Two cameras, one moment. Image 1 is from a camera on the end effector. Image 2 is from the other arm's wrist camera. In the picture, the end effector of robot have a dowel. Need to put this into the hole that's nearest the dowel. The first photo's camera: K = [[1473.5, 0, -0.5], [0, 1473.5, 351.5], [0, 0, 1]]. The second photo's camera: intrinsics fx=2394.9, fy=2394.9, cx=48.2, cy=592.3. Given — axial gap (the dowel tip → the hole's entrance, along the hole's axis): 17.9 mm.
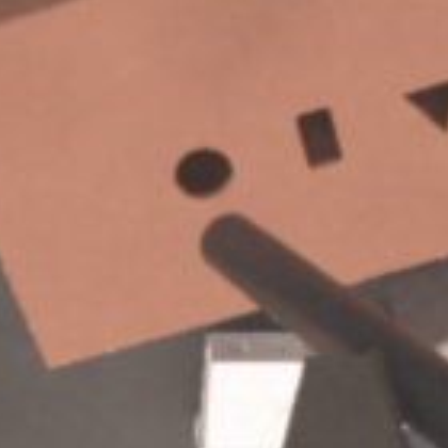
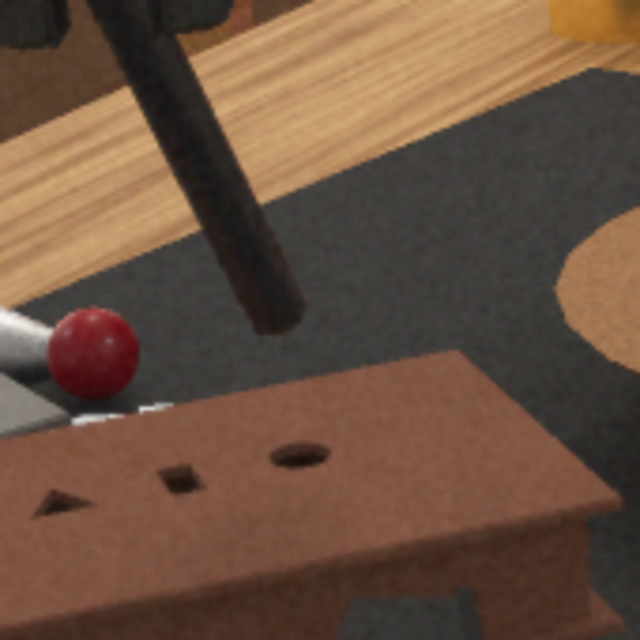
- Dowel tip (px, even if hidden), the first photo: (224, 238)
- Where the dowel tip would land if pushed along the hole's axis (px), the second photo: (294, 460)
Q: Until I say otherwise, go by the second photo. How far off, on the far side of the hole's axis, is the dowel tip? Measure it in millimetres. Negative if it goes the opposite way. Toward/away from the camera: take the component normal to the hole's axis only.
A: -1
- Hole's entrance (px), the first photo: (203, 174)
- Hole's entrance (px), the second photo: (300, 455)
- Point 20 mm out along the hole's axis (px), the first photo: (219, 259)
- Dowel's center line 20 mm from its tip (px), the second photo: (215, 186)
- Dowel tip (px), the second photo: (282, 322)
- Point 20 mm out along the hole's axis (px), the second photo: (287, 301)
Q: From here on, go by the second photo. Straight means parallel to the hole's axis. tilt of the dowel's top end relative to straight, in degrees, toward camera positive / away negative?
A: +12°
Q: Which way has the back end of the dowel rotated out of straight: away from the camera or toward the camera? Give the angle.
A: Toward the camera, 12°
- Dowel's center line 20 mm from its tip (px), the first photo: (303, 298)
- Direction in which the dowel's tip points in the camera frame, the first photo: [-0.28, -0.38, 0.88]
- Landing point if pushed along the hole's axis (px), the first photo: (209, 163)
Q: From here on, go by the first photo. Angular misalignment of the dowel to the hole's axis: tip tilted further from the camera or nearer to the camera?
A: Further
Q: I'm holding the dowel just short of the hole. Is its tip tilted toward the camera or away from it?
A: Away from the camera.
